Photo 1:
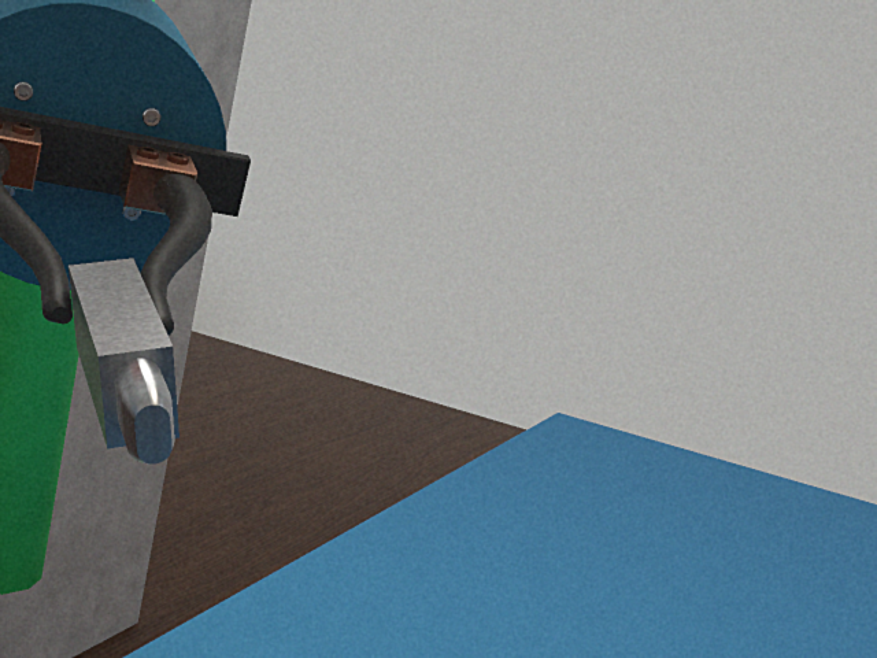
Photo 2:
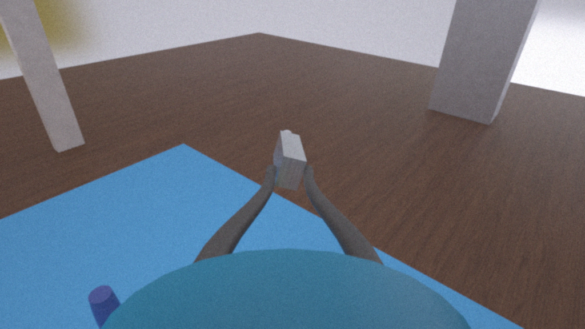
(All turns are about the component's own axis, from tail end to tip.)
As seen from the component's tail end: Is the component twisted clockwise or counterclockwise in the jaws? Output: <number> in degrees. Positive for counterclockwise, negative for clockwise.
-16

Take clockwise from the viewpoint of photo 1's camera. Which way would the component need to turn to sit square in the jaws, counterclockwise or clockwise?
Clockwise

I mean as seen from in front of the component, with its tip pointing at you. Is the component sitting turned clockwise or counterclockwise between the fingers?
Counterclockwise

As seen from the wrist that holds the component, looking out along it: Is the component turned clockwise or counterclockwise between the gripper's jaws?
Clockwise
